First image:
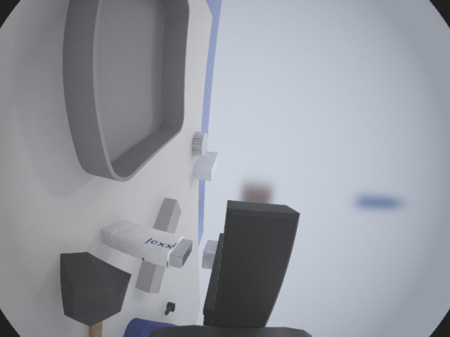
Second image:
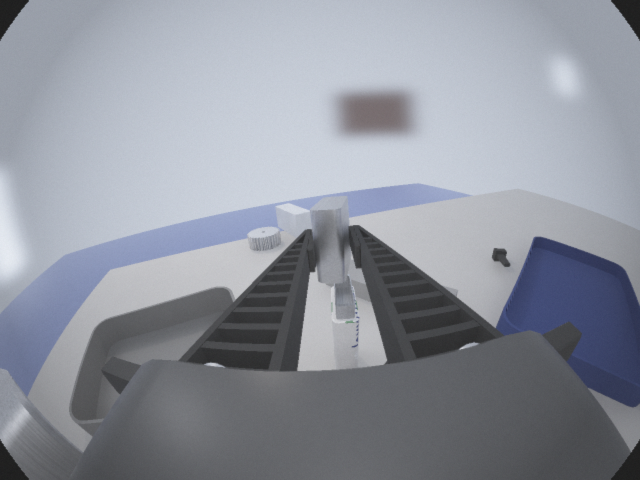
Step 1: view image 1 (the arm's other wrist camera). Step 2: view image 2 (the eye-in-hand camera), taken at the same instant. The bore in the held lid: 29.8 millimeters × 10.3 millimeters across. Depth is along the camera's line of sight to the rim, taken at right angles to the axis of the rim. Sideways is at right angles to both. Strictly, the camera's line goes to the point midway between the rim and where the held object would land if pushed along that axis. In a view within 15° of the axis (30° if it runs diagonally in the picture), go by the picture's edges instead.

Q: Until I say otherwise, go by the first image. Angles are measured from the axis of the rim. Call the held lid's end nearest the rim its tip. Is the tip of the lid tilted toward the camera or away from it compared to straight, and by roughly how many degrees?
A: Toward the camera, 2°
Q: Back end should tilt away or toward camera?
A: toward
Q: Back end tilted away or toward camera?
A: away
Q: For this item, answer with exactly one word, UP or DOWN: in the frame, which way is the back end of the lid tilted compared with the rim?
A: UP
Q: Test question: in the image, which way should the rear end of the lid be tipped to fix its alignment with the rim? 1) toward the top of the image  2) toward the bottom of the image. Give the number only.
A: 2
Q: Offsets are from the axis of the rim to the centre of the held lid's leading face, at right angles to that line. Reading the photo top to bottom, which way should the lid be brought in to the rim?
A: Toward the bottom
